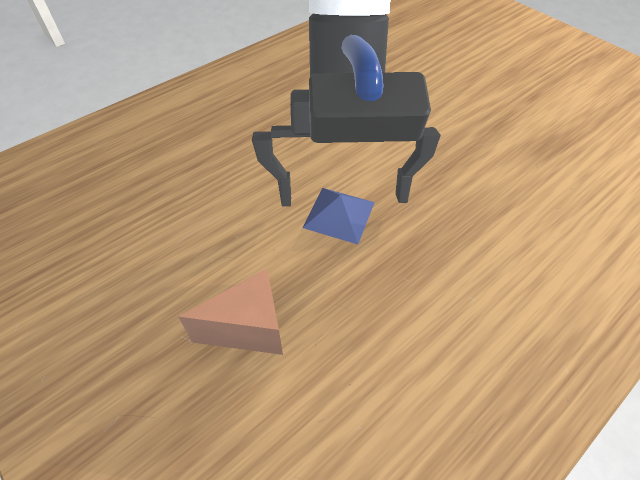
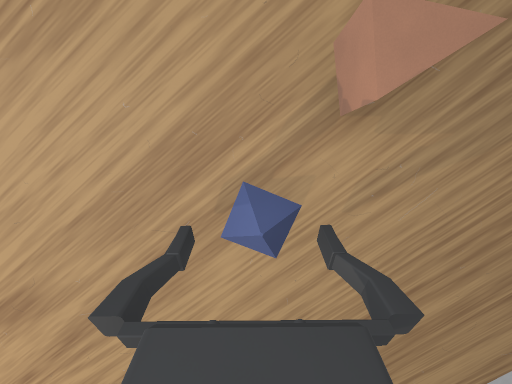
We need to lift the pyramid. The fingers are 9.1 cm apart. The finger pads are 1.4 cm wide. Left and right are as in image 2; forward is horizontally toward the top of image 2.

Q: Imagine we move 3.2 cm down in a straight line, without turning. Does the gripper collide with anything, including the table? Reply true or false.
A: true
